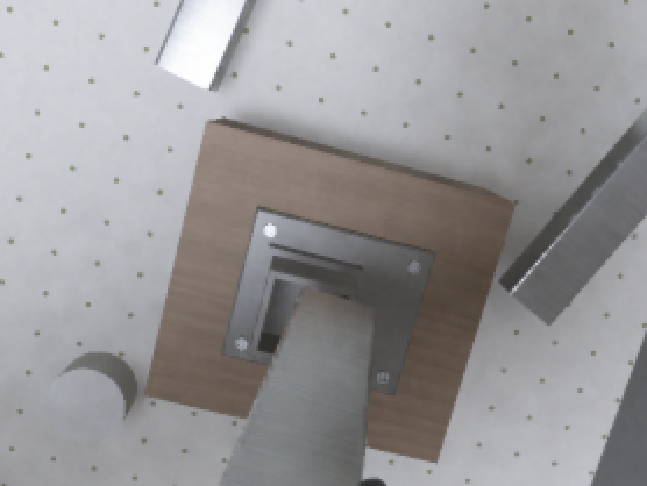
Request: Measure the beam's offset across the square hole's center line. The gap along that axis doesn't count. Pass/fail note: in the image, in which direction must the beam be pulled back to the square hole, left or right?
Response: Left

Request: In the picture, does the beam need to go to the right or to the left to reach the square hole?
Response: It needs to go to the left.

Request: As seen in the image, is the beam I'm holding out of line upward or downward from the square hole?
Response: upward

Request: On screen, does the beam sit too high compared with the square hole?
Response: Yes

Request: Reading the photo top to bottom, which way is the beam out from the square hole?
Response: Toward the top

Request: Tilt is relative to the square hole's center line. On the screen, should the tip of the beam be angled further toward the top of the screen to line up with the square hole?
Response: No

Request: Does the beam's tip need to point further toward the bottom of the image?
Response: Yes

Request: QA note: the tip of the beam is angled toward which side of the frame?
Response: Right

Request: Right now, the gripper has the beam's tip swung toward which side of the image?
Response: Right
